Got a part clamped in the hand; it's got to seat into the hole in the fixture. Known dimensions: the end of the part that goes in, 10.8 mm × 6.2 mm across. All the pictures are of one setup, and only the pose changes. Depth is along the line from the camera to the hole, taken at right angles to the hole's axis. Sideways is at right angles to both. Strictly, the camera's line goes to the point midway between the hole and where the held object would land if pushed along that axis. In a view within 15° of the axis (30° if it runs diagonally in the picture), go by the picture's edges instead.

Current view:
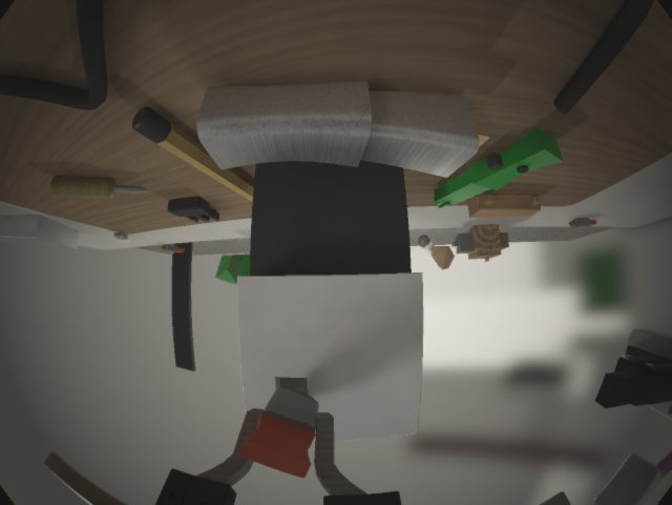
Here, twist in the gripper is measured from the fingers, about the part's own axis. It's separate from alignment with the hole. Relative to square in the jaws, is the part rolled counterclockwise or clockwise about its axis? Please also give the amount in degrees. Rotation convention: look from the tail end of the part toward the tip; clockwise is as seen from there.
clockwise, 20 degrees
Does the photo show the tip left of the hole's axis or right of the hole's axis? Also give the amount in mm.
right, 4 mm
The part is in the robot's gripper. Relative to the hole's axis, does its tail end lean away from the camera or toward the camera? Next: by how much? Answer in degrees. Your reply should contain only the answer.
0 degrees
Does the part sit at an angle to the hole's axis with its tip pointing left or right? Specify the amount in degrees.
0 degrees
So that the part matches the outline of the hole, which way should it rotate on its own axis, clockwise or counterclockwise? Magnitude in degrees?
counterclockwise, 20 degrees
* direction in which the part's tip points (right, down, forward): [0.00, 0.13, 0.99]

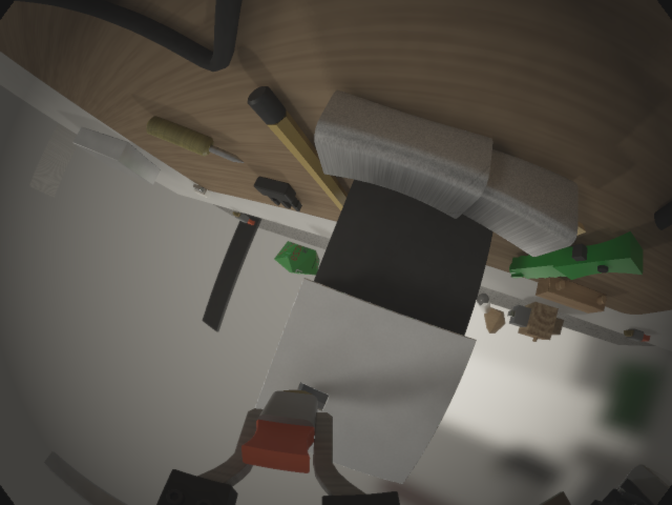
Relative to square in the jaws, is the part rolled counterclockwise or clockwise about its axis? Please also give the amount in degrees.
clockwise, 5 degrees
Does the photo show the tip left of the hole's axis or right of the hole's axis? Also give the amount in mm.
left, 4 mm
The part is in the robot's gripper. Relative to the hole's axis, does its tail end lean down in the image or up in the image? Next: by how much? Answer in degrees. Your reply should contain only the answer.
down, 5 degrees
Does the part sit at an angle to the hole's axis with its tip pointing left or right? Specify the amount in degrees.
left, 10 degrees
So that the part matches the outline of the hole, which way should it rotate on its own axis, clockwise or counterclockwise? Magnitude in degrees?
clockwise, 17 degrees
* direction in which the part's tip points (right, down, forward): [0.00, 0.13, 0.99]

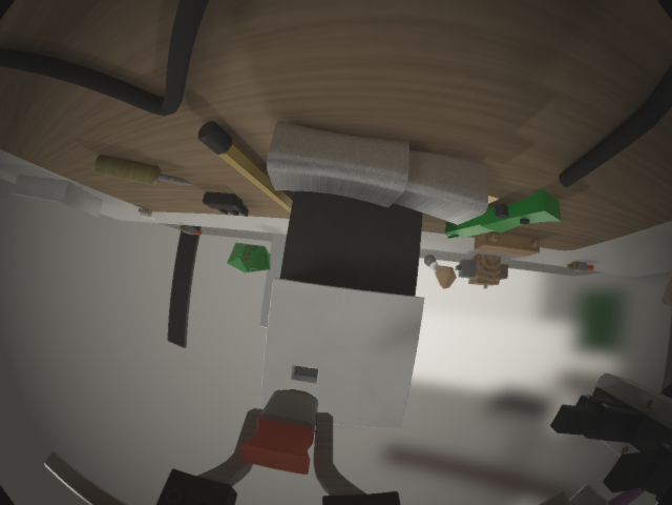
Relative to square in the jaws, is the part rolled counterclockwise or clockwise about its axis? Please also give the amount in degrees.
clockwise, 9 degrees
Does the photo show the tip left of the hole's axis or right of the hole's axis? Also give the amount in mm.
0 mm
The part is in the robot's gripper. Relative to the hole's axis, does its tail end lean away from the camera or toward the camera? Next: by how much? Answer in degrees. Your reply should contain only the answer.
0 degrees
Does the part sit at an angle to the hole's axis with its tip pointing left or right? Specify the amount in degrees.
0 degrees
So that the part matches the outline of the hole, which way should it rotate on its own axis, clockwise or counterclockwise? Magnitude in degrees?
0 degrees
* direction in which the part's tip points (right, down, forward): [0.00, 0.13, 0.99]

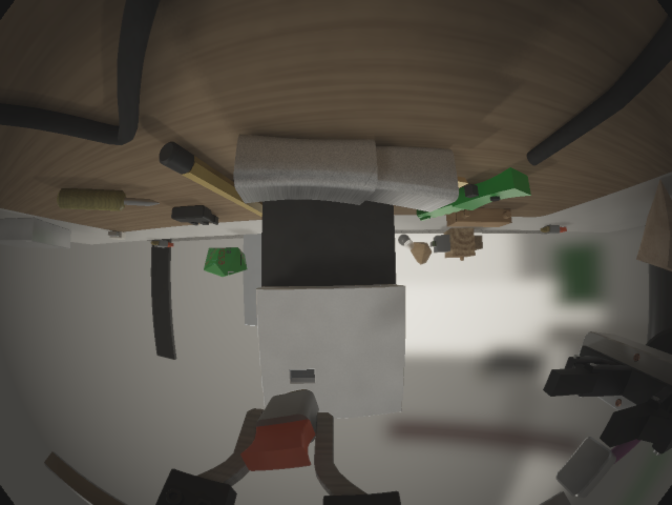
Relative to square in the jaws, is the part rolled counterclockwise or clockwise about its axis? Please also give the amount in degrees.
counterclockwise, 15 degrees
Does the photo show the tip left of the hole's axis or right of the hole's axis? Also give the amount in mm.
left, 1 mm
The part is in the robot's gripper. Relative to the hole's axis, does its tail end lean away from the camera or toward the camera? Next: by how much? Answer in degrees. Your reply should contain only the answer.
toward, 2 degrees
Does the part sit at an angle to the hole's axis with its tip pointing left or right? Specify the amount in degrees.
right, 5 degrees
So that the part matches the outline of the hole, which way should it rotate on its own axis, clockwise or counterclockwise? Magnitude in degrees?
clockwise, 15 degrees
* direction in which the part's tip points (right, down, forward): [0.00, 0.13, 0.99]

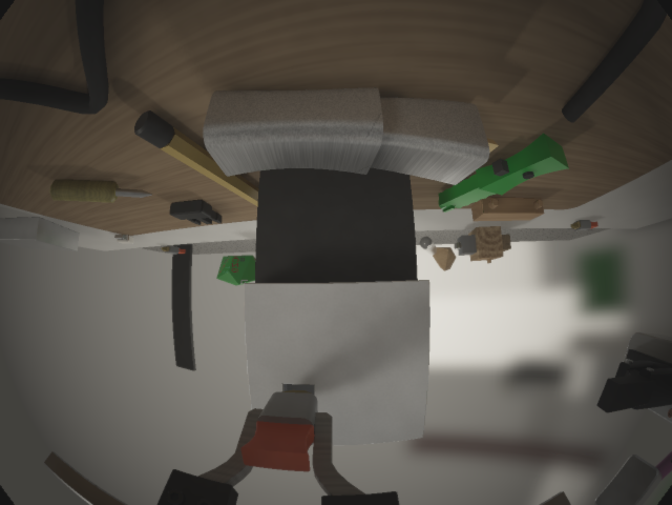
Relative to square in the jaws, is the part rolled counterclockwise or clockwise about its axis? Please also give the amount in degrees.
0 degrees
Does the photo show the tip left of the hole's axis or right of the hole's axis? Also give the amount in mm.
0 mm
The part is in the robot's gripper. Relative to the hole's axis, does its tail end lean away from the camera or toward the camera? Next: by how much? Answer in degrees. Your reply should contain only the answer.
0 degrees
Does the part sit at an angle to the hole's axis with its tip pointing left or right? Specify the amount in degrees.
0 degrees
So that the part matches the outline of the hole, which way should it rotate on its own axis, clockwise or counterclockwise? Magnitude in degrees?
0 degrees
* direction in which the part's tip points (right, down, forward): [0.00, 0.13, 0.99]

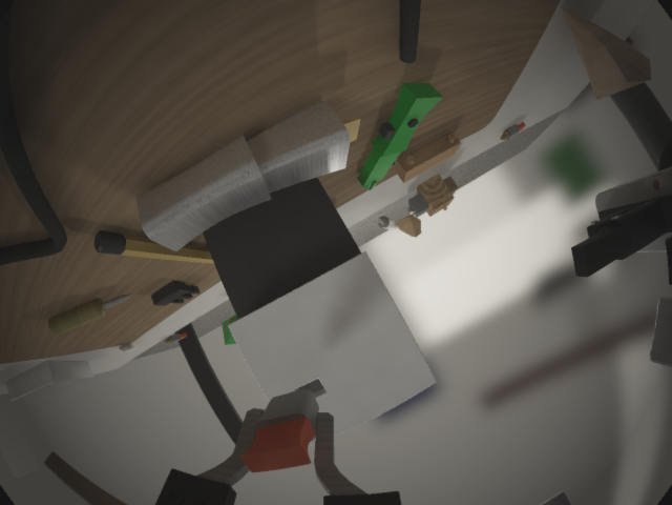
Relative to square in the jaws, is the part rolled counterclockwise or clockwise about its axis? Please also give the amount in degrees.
counterclockwise, 20 degrees
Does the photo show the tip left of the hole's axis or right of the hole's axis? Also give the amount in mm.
left, 4 mm
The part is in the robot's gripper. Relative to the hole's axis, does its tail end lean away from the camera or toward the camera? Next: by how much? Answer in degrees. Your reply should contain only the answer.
away, 3 degrees
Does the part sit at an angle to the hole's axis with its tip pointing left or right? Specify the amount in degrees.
left, 2 degrees
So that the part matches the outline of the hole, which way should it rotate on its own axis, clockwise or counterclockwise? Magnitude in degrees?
counterclockwise, 8 degrees
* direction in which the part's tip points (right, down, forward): [0.00, 0.13, 0.99]

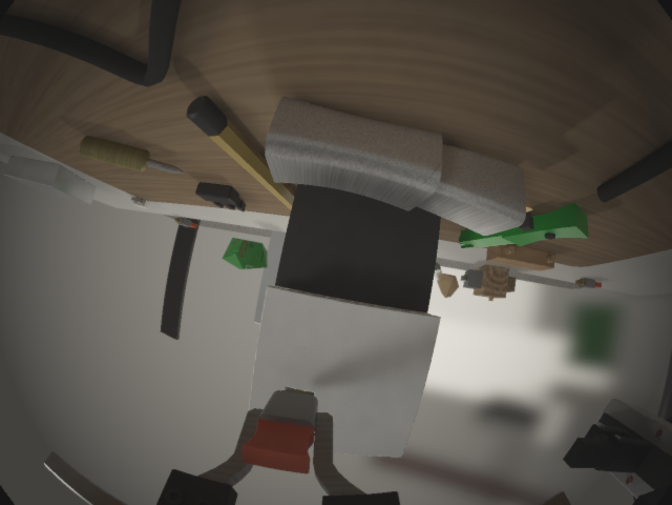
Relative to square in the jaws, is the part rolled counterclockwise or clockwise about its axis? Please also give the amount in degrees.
clockwise, 6 degrees
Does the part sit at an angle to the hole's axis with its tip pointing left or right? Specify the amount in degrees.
right, 1 degree
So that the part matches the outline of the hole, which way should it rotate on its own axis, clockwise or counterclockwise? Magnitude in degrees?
clockwise, 6 degrees
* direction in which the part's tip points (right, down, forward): [0.00, 0.13, 0.99]

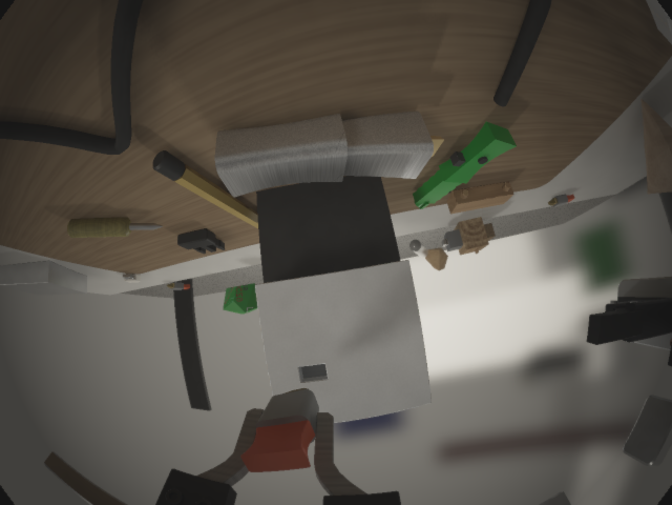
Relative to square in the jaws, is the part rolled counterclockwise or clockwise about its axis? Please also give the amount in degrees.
counterclockwise, 16 degrees
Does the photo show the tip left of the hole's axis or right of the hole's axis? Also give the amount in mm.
left, 2 mm
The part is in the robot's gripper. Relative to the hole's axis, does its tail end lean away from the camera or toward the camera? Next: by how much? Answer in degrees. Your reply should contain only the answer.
away, 6 degrees
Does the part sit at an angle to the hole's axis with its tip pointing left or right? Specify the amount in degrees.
left, 3 degrees
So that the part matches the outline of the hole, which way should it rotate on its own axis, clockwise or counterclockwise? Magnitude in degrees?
clockwise, 7 degrees
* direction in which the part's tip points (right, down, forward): [0.01, 0.10, 1.00]
